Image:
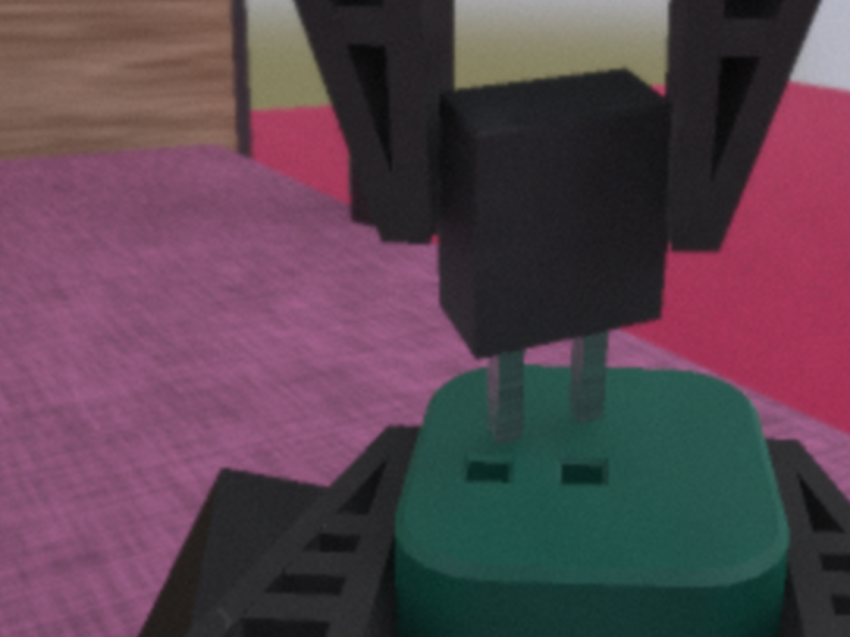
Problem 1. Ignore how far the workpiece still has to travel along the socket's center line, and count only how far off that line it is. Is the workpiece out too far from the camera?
Yes

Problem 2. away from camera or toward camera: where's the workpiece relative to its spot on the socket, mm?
away from camera, 7 mm

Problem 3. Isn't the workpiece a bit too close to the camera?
No

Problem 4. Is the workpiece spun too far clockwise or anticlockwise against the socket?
anticlockwise

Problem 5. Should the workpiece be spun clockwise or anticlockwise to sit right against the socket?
clockwise

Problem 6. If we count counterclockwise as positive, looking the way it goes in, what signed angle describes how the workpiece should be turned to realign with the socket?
-26°

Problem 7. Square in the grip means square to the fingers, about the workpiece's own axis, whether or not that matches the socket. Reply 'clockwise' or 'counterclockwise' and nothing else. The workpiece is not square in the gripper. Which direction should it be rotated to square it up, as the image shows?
clockwise

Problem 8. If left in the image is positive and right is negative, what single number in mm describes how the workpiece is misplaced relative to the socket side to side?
-1 mm

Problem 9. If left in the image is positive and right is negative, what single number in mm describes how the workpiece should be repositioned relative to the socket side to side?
+1 mm

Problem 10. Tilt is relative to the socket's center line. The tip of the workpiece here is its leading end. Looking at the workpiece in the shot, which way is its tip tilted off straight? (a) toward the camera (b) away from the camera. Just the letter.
b
